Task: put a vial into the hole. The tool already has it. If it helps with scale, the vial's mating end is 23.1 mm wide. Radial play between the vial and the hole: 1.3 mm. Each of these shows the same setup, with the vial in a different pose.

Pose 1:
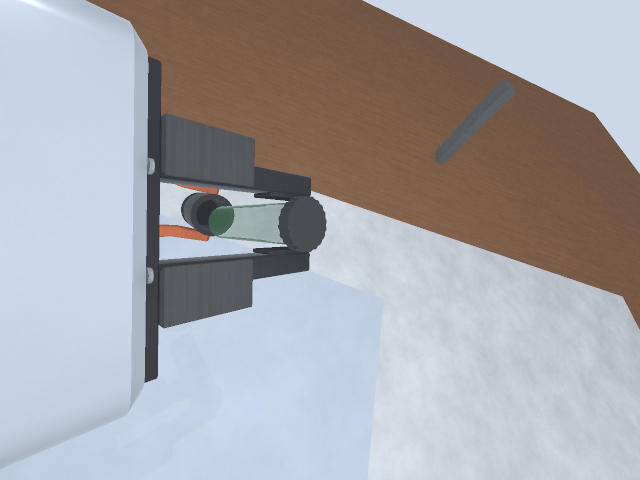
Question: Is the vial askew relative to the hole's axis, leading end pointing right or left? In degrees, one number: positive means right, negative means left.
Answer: -15
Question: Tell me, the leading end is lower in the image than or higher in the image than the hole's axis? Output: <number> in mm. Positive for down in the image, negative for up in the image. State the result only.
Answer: 3
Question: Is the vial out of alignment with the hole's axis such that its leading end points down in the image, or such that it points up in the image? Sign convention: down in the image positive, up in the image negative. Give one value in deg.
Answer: 5
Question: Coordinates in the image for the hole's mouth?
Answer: (213, 215)
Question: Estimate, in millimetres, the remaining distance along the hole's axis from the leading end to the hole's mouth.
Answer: Unclear from nearly end-on: probably 19 to 44 mm. A side view would settle it.

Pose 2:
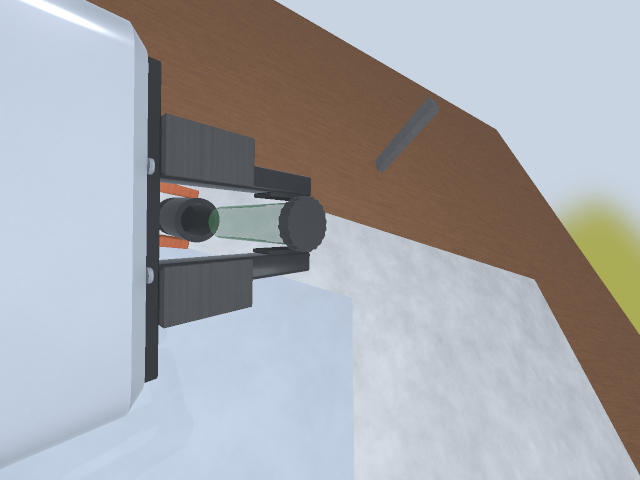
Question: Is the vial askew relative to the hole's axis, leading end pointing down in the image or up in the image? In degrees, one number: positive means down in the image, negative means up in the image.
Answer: 4
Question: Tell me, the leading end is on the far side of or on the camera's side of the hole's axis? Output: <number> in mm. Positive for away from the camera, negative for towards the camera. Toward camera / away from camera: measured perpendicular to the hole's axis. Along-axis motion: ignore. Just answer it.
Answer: 8
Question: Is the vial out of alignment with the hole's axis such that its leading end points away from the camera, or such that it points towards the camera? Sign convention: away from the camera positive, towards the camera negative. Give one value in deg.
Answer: -3
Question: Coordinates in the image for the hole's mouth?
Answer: (198, 220)
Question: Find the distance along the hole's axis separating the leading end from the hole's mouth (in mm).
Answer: 24 mm

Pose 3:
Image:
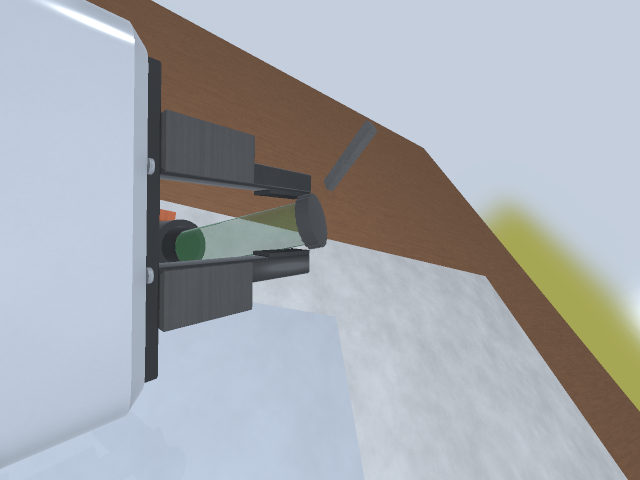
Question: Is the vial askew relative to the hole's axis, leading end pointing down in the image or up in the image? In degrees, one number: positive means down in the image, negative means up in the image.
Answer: 10
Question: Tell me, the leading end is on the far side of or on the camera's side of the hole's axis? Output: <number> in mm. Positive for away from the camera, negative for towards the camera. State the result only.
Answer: -1
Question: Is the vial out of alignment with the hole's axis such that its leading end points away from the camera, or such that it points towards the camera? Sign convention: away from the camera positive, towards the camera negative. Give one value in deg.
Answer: -17
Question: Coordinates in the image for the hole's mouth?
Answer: (182, 245)
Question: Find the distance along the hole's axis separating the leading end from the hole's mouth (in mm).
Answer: 10 mm

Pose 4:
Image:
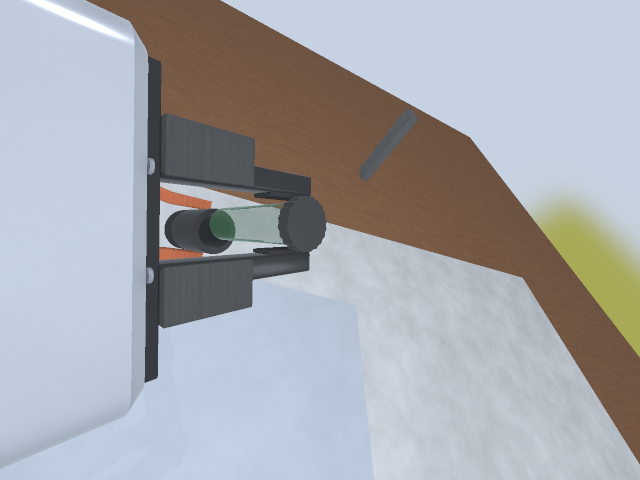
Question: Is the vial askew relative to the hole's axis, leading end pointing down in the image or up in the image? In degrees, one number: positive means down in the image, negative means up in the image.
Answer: 1
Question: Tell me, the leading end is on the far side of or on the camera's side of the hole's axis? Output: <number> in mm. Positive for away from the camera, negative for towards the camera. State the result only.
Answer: 1
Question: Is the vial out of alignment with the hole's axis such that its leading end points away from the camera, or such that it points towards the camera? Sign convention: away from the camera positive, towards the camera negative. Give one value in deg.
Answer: 1
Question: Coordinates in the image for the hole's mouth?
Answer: (215, 231)
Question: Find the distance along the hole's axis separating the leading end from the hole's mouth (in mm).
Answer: 10 mm

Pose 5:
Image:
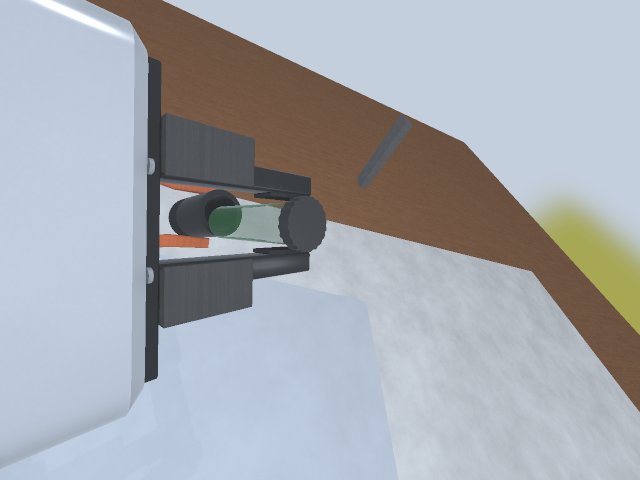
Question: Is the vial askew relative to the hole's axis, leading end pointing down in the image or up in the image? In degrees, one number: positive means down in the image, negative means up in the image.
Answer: -4
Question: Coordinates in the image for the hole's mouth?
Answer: (221, 212)
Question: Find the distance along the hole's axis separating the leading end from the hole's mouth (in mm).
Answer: 1 mm

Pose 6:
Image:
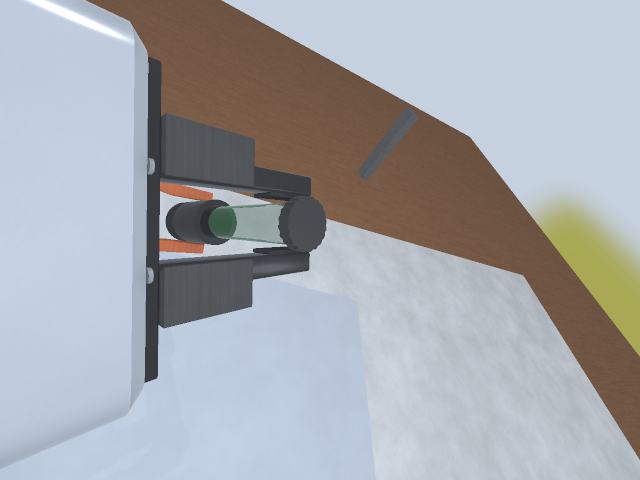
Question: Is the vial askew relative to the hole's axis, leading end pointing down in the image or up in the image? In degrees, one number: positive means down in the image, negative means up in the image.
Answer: 0
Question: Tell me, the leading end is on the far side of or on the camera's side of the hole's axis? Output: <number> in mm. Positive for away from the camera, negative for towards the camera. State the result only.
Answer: 0
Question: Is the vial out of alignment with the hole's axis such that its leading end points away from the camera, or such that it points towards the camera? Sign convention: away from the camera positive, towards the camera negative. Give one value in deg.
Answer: 0
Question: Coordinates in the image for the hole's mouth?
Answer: (216, 222)
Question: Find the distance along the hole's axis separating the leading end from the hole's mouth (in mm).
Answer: 9 mm

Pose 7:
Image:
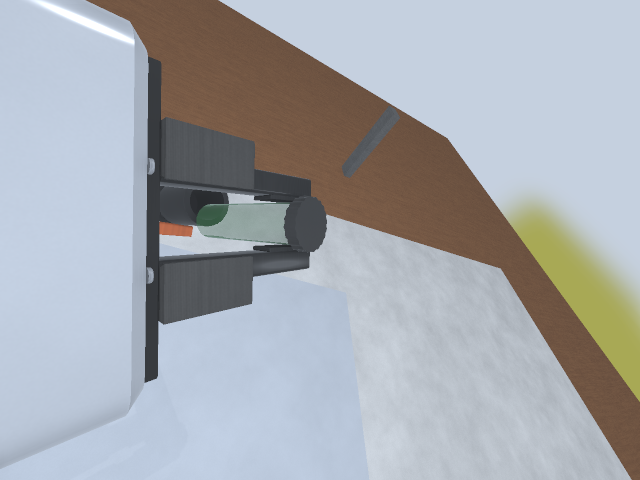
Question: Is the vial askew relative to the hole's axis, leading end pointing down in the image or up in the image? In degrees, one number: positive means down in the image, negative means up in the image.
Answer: -1
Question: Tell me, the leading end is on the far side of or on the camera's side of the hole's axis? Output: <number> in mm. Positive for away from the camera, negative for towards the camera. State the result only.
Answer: 0
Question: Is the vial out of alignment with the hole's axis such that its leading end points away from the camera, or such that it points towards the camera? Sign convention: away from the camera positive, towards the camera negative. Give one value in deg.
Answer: -4
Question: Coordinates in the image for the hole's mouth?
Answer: (207, 201)
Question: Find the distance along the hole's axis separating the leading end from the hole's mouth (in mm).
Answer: 2 mm

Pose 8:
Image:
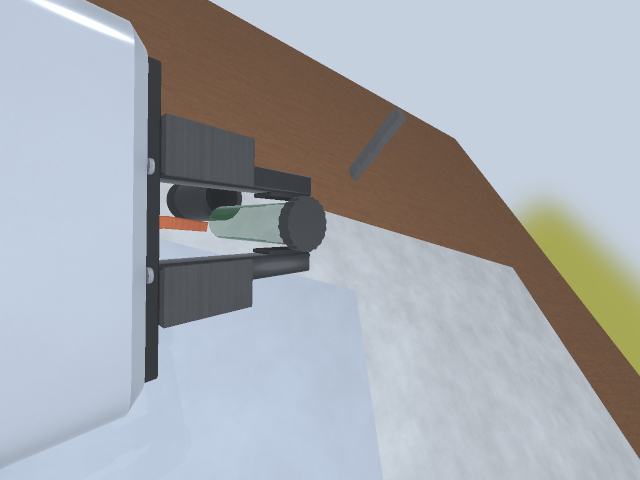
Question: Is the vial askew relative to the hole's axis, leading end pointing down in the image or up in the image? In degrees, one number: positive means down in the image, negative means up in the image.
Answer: -1
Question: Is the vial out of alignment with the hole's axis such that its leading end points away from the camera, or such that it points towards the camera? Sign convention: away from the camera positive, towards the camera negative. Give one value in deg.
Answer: 2
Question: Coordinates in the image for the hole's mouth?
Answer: (222, 197)
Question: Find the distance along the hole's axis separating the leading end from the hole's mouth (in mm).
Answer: 1 mm
